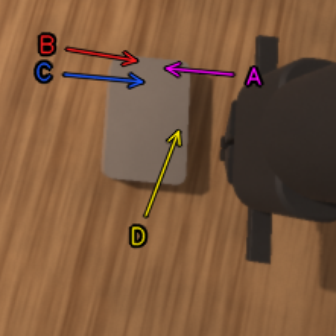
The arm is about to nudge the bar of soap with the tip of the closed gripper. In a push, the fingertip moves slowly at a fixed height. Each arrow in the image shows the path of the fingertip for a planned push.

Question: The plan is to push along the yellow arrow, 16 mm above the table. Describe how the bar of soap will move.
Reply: It slides, and turns counterclockwise by about 25° (seen from above).
